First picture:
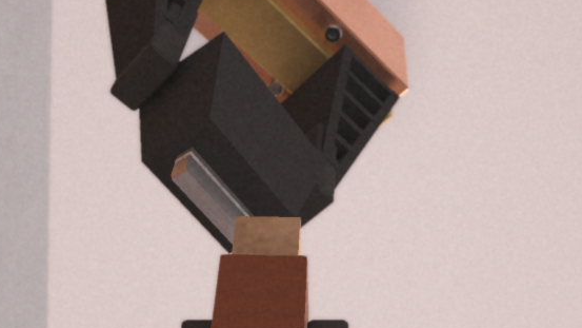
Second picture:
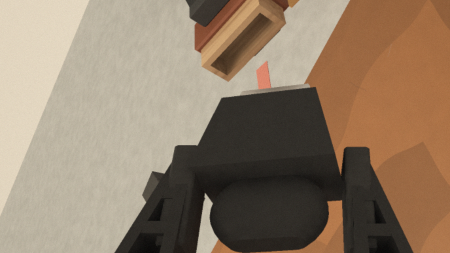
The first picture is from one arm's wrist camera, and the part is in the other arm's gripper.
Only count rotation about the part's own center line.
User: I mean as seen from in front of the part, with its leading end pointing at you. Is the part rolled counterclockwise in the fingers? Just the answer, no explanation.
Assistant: No
